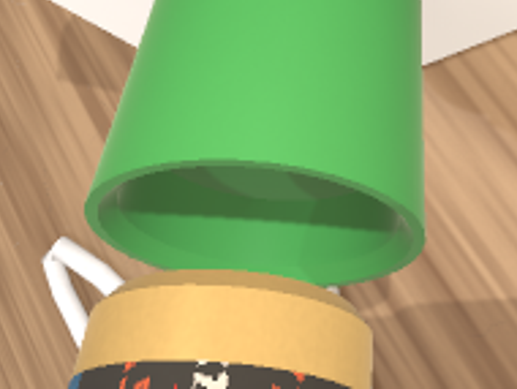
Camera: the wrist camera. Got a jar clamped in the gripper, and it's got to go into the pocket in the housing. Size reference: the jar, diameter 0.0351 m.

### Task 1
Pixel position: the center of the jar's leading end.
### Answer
(236, 310)
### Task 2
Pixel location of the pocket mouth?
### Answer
(256, 234)
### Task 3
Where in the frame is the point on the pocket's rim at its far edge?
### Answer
(248, 279)
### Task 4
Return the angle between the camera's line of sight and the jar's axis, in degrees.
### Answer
77 degrees
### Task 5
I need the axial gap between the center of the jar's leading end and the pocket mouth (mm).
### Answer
9.1 mm
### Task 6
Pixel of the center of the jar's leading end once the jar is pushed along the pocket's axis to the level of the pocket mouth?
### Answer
(249, 227)
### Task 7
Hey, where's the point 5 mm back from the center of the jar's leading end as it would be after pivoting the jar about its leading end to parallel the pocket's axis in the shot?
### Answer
(227, 362)
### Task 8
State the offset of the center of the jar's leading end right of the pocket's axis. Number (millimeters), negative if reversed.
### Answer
-1.0
